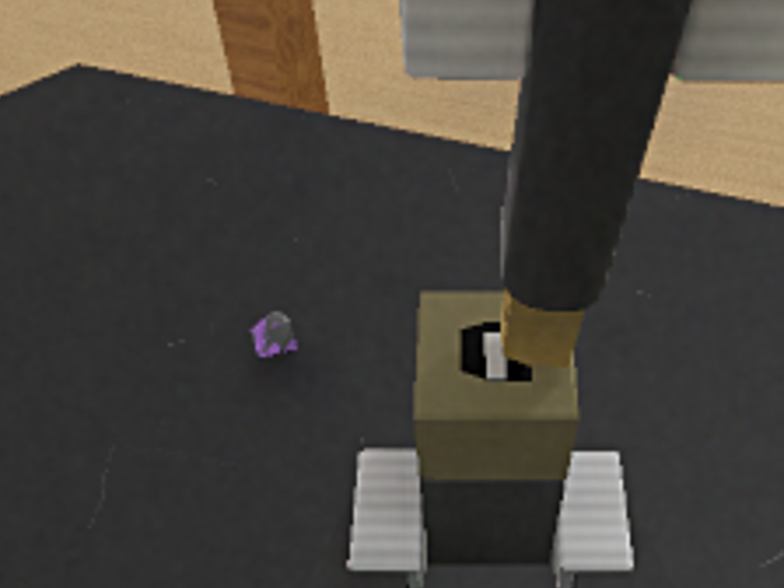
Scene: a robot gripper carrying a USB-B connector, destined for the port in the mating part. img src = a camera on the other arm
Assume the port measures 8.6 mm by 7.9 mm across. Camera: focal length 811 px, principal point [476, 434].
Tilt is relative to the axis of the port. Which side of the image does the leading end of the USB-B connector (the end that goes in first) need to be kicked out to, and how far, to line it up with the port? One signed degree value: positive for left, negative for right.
-4°
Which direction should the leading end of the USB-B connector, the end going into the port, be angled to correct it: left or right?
right
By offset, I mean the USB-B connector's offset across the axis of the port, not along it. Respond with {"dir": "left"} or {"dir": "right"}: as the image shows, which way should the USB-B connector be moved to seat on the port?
{"dir": "left"}
